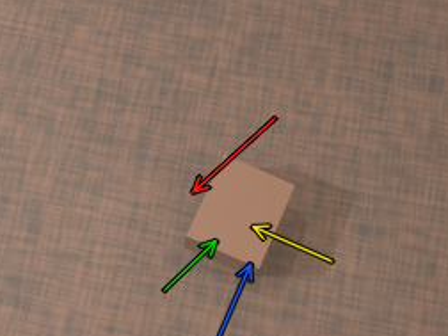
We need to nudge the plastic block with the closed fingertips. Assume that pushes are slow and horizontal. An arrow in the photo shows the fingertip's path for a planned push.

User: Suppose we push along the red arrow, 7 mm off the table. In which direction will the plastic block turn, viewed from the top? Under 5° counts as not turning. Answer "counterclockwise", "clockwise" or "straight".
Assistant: counterclockwise
